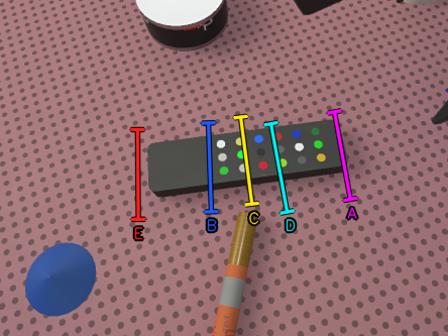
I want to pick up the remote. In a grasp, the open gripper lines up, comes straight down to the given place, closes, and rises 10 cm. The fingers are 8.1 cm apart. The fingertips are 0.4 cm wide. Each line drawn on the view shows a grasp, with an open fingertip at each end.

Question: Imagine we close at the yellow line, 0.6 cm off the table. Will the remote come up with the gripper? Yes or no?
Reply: Yes
